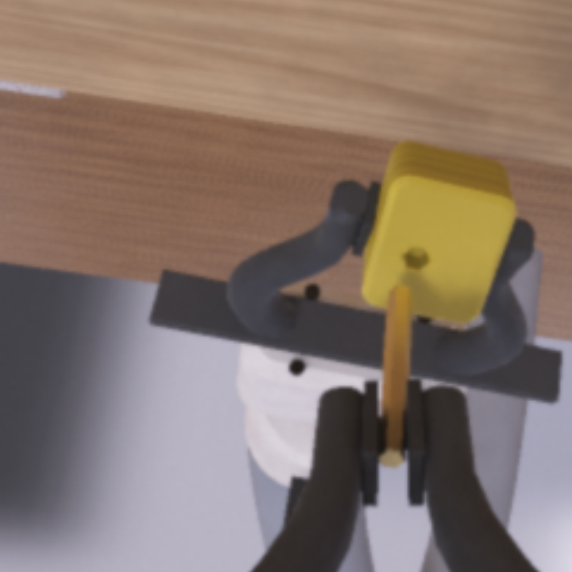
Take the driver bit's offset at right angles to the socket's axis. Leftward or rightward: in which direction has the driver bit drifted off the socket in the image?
Leftward
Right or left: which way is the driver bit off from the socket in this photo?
It's off to the left.
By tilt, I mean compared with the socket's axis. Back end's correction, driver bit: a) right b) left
a
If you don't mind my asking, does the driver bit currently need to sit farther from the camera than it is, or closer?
closer
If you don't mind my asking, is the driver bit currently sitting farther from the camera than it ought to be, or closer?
farther
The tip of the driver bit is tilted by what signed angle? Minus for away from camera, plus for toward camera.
+5°
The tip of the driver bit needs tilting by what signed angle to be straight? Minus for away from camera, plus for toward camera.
-5°
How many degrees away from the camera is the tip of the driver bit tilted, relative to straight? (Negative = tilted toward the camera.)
-5°
